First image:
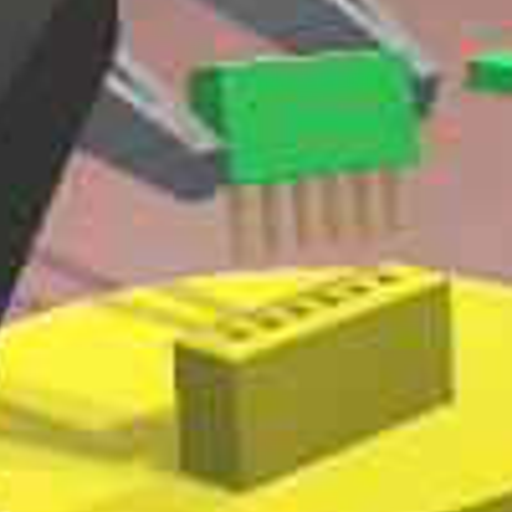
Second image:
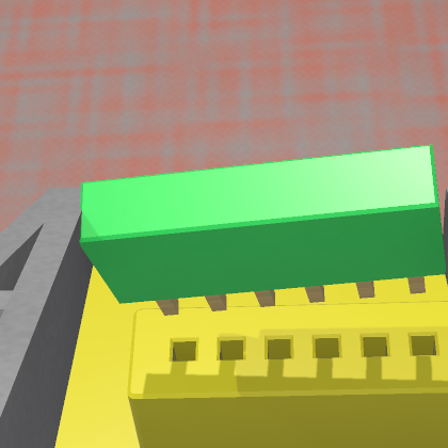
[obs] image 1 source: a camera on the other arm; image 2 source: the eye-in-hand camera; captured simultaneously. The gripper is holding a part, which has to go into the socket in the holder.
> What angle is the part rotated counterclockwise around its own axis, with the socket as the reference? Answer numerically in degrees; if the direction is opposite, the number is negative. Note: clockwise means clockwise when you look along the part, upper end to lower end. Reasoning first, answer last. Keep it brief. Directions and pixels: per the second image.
Across its lower end, its midline runs from [164, 308] to [425, 285]
Matched to the socket, that would run from [164, 308] to [425, 285]
So it's rolled about 0°
=> 0
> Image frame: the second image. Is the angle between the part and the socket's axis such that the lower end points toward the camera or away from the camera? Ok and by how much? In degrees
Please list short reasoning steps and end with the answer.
Lower end at [292, 297]
20 mm back along its center line: [258, 208]
If it were straight, that would be at [285, 164]
The difference has a component of 37.6 px toward the camera
At about 8.26 px/mm, that's 37.6 / 8.26 = 4.6 mm
Its upper end leans asin(4.6 / 20) = 13° that way, so its lower end points away from the camera
=> Away, 13°
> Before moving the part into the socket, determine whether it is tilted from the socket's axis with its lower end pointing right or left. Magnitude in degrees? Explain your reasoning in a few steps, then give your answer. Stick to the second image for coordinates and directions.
Lower end at [292, 297]
20 mm back along its center line: [258, 208]
If it were straight, that would be at [285, 164]
The difference has a component of 28.1 px left
At about 11.13 px/mm, that's 28.1 / 11.13 = 2.5 mm
Its upper end leans asin(2.5 / 20) = 7° that way, so its lower end points right
=> Right, 7°
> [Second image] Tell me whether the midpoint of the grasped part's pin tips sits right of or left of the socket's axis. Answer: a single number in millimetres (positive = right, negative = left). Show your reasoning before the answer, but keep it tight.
Lower end at [292, 297], socket at [302, 346]
Gap along the axis ≈ 7.5 mm
Pushed straight in, it lands at [294, 340]
Its miss has a component of 7.9 px left
Scale that way ≈ 9.41 px/mm
Offset = 7.9 / 9.41 = 0.8 mm
=> -0.8
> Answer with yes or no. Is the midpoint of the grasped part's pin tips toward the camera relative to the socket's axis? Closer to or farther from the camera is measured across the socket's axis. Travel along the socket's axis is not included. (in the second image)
No
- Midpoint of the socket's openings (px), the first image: [316, 305]
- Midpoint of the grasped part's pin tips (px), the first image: [323, 245]
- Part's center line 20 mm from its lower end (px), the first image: [303, 83]
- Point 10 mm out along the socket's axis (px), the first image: [312, 226]
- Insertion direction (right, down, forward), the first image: [0.04, 0.98, 0.18]
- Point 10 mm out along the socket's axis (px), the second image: [300, 289]
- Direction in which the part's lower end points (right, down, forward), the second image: [0.21, 0.47, 0.86]
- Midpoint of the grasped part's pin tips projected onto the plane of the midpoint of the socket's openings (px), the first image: [326, 304]
